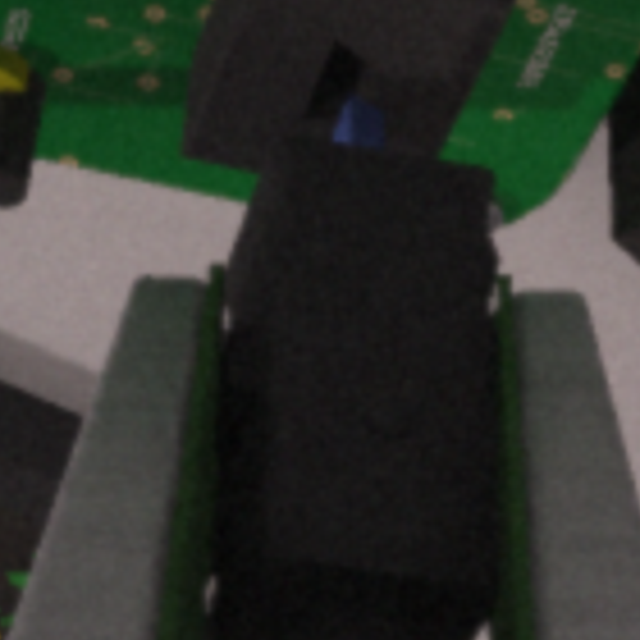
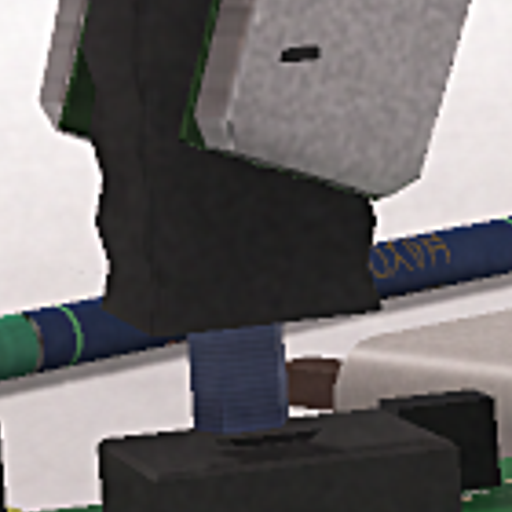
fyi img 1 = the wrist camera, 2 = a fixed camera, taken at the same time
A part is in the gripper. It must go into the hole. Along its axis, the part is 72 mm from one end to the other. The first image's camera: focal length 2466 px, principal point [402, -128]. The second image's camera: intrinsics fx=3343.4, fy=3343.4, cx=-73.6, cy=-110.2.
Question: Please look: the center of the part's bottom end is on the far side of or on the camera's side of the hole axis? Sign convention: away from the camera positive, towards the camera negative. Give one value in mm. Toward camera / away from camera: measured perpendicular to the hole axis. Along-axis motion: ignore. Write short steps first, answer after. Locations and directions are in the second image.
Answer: The second image: tip at [247, 427], hole at [272, 439]
The first image: tip at [356, 129], hole at [341, 86]
Let g be the gap along the axis, d the offset away from the second image's camera, and s the offset to the right in the second image
s ≈ -1.5 mm
In the second image it looks 0.8 mm out along the axis: 0.98 g + 0.18 d = 0.8
In the first image it looks 1.0 mm across the axis (right is positive): -0.87 d + 0.49 s = 1.0
Solving: g = 1.2 mm, d = -2.0 mm
So: -2.0

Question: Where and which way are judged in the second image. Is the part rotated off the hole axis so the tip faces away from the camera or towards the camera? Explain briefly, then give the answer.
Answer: If it were straight, the part would be seen about 80° from end-on
It's seen about 78° from end-on
Its tail end leans 80 - 78 = 2° towards the camera, so its tip points away from the camera
So: away
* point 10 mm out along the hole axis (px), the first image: [333, 220]
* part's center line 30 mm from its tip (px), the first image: [351, 587]
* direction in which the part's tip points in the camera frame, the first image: [-0.01, -0.70, 0.72]
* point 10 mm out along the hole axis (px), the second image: [260, 284]
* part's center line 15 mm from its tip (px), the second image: [231, 194]
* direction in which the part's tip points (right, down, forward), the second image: [0.07, 1.00, 0.05]
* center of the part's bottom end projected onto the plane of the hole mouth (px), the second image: [248, 446]
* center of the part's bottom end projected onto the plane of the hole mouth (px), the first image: [357, 113]

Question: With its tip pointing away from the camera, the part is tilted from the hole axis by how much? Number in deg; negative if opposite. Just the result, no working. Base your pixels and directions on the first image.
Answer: -1
